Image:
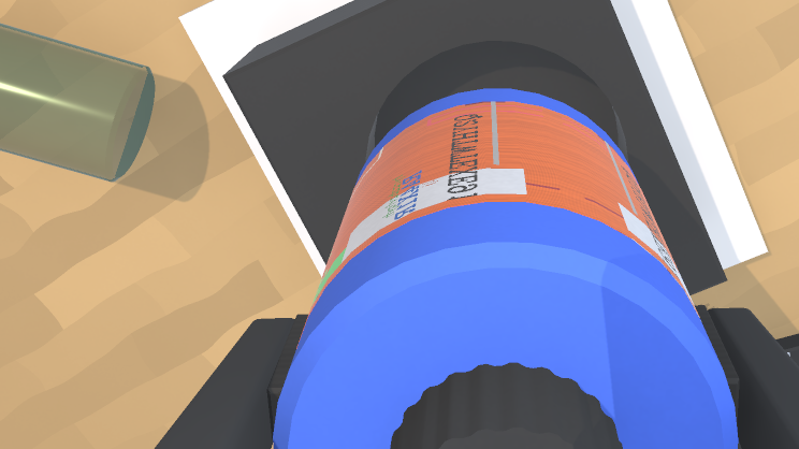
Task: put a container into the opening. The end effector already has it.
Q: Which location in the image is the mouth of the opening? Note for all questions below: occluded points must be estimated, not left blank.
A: (496, 170)
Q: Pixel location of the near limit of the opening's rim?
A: (493, 40)
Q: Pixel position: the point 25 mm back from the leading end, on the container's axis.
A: (498, 289)
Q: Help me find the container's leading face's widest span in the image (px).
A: 270
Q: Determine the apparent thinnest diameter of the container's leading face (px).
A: 249
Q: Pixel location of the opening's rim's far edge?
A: (499, 289)
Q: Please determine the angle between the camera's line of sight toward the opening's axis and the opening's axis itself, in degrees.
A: 19
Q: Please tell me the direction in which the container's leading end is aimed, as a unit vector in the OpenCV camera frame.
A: [0.00, -0.30, 0.95]
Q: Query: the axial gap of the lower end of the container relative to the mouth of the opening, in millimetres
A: 30.0
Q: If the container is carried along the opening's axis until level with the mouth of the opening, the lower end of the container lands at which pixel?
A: (495, 172)
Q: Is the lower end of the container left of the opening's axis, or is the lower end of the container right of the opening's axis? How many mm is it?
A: 0.4 mm left
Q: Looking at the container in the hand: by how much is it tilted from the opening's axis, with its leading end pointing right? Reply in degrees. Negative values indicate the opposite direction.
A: 0
